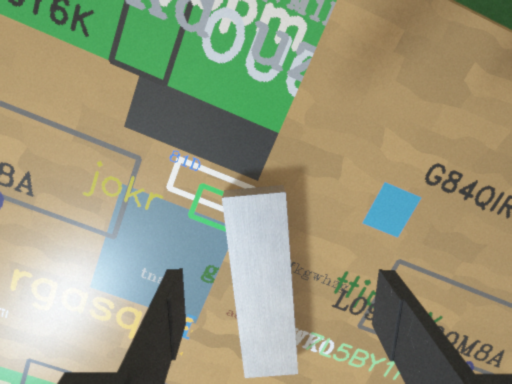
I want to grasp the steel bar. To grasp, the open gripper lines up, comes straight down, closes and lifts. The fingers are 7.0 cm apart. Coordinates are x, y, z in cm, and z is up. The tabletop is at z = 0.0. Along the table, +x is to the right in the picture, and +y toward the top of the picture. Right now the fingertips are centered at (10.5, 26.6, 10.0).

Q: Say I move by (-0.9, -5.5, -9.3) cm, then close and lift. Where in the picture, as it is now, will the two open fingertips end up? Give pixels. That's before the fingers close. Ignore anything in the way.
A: (203, 285) and (306, 285)

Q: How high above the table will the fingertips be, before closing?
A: 0.6 cm

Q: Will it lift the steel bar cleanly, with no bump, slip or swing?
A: Yes.
